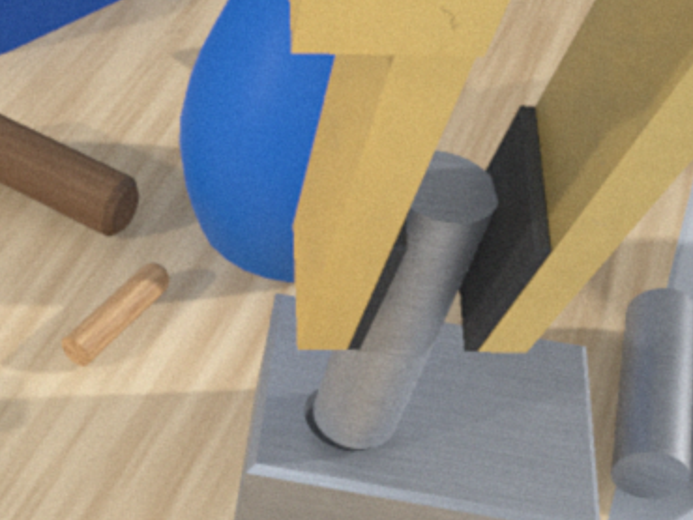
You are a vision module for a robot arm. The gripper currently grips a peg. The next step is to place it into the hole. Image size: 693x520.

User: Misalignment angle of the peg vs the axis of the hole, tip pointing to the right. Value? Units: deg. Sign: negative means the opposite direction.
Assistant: -2
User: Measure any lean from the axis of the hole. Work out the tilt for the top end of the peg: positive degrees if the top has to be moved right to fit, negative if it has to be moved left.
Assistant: -2°
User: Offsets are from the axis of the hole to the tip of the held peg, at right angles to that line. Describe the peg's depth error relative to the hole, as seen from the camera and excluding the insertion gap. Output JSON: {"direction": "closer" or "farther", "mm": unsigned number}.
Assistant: {"direction": "closer", "mm": 1.8}
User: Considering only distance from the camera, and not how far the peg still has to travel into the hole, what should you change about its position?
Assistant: Move it farther from the camera
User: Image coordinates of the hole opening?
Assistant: (348, 415)
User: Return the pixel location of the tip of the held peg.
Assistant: (354, 414)
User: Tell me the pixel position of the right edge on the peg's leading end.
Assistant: (395, 428)
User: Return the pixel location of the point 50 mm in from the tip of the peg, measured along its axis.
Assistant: (432, 216)
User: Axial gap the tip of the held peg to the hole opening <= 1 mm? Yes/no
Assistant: No
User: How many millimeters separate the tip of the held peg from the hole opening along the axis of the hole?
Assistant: 3.0 mm
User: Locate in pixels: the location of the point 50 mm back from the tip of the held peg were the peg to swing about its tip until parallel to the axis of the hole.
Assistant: (423, 215)
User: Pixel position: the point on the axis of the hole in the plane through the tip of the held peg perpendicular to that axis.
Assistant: (351, 406)
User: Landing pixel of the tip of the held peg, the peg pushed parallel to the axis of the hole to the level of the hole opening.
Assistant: (351, 424)
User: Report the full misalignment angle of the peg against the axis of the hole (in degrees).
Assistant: 2 deg
